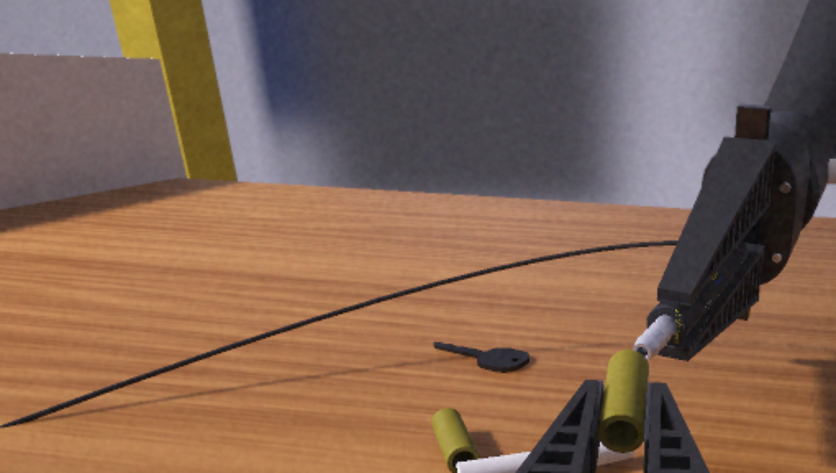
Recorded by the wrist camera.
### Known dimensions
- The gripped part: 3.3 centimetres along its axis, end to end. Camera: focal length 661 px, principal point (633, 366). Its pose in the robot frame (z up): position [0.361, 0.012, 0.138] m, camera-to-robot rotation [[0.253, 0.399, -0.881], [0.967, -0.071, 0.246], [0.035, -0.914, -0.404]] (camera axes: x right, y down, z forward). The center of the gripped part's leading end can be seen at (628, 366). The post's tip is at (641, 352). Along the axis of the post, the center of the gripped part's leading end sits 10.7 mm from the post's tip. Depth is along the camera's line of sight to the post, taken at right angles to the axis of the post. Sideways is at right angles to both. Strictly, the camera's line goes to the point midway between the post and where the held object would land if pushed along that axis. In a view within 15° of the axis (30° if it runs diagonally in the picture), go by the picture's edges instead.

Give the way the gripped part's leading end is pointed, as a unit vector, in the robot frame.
[-0.95, 0.30, 0.12]
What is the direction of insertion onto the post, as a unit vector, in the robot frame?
[-0.81, 0.58, 0.04]
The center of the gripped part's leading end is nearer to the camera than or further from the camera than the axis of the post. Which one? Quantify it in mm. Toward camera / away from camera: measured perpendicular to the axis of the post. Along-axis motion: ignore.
0 mm
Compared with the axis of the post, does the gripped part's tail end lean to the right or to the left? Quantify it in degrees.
Right, 18°
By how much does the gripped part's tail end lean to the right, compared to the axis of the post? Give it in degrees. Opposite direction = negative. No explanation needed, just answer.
+18
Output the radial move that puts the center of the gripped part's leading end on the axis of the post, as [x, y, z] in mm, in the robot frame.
[0.1, 0.1, 0.1]
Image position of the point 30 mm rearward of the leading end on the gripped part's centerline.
(622, 427)
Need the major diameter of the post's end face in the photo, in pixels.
20 px
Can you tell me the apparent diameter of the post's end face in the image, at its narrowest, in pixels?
17 px
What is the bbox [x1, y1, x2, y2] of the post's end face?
[632, 343, 651, 362]
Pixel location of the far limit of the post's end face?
(635, 359)
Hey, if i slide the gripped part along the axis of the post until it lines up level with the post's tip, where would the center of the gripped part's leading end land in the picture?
(641, 353)
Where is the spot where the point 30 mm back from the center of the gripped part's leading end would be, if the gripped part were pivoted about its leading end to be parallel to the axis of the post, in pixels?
(585, 413)
